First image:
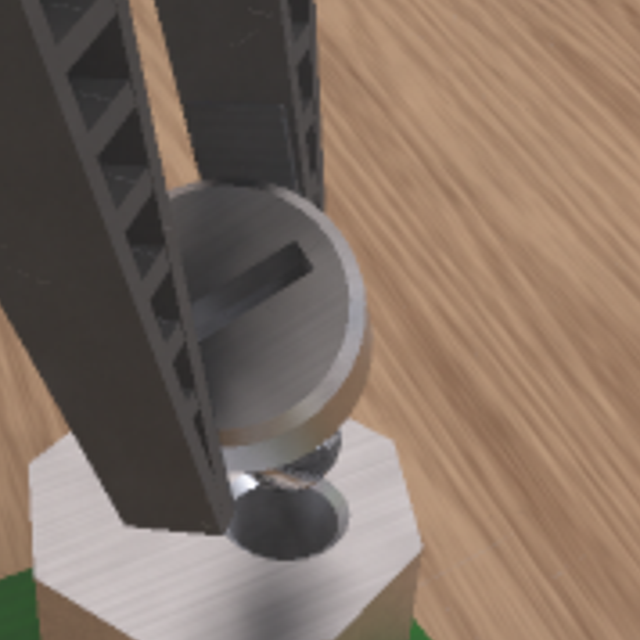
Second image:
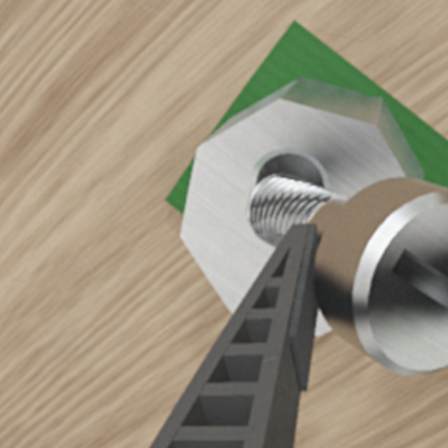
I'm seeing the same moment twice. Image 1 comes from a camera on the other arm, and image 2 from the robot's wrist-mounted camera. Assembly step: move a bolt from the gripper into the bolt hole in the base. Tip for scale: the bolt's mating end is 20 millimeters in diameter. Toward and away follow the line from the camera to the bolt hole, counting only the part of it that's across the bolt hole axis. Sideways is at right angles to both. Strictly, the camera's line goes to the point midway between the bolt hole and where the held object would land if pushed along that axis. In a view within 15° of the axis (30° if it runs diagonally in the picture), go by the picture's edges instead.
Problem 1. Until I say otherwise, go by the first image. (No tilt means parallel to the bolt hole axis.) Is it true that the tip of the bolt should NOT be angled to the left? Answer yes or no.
no
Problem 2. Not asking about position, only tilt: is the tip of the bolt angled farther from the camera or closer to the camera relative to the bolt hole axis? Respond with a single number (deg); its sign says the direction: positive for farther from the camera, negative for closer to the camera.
34
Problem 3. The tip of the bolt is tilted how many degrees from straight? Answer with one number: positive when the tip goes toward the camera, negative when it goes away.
-34°
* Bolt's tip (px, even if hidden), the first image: [288, 440]
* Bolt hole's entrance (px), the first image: [283, 512]
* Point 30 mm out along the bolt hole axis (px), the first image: [291, 392]
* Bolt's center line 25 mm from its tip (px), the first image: [271, 404]
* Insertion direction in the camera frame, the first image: [-0.12, 0.69, 0.71]
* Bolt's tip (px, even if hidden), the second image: [277, 208]
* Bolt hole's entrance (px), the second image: [288, 189]
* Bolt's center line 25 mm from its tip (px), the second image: [319, 229]
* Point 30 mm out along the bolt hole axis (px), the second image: [270, 222]
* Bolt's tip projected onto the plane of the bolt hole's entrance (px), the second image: [288, 189]
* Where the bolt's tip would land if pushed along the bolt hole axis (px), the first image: [284, 512]
